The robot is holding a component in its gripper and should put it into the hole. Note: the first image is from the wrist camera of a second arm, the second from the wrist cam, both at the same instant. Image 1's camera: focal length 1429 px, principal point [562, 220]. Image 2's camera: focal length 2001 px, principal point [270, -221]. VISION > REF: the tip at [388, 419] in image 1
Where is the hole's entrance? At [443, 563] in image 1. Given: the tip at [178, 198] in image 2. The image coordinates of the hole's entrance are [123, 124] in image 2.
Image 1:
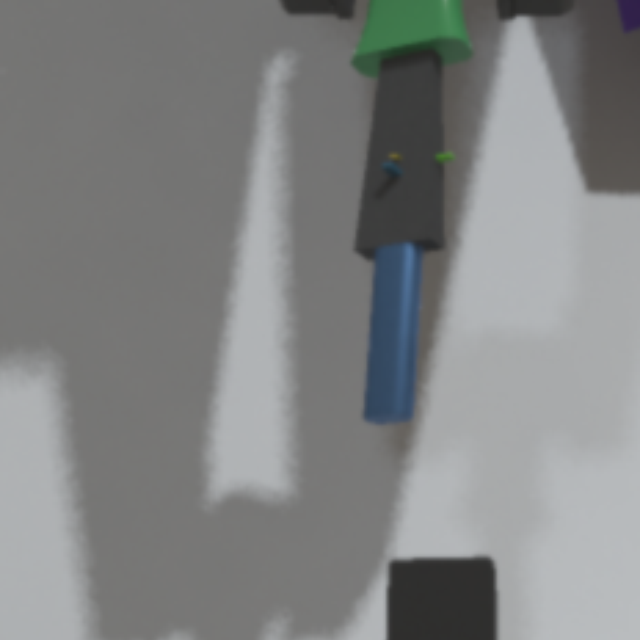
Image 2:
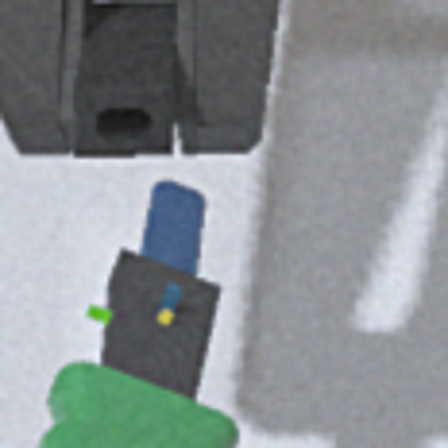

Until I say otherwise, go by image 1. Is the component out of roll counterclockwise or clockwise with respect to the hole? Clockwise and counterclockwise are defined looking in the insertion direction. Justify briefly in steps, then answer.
Across its tip, its midline runs from [365, 421] to [411, 416]
Matched to the hole, that would run from [361, 418] to [414, 419]
So it's rolled about 24° clockwise
So: clockwise

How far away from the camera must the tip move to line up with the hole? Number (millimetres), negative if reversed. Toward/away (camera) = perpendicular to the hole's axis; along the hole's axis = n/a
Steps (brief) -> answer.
Image 1: tip at [388, 419], hole at [443, 563]
Image 2: tip at [178, 198], hole at [123, 124]
Let g be the gap along the axis, d the offset away from image 1's camera, and s the offset to the right in image 1
s ≈ -4.1 mm
In image 1 it looks 10.2 mm out along the axis: 0.98 g - 0.18 d = 10.2
In image 2 it looks 4.4 mm out along the axis: 0.35 g + 0.9 d + 0.25 s = 4.4
Solving: g = 10.7 mm, d = 1.8 mm
So: -1.8

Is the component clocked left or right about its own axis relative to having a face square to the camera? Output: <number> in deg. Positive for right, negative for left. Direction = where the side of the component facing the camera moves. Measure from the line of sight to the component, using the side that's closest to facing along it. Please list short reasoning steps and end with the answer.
Across its tip, its midline runs from [365, 421] to [411, 416]
Square to the camera, that would run from [361, 418] to [414, 420]
So it's rolled about 30° left
So: -30

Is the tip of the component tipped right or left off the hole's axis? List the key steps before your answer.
Tip at [388, 419]
30 mm back along its center line: [411, 58]
If it were straight, that would be at [397, 58]
The difference has a component of 14.0 px right
At about 12.47 px/mm, that's 14.0 / 12.47 = 1.1 mm
Its rear end leans asin(1.1 / 30) = 2° that way, so its tip points left
So: left
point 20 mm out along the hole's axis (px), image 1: [446, 290]
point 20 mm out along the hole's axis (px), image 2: [107, 235]
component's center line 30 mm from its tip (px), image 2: [143, 419]
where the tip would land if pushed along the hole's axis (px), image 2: [182, 141]
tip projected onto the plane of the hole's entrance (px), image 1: [384, 568]

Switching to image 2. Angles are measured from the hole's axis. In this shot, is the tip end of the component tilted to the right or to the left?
It's tilted to the right.
